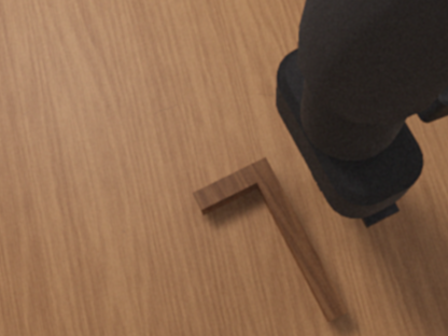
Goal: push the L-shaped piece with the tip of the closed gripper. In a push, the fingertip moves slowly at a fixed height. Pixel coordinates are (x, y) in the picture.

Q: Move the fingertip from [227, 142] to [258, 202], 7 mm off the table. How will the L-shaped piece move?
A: It slides along with almost no turn.
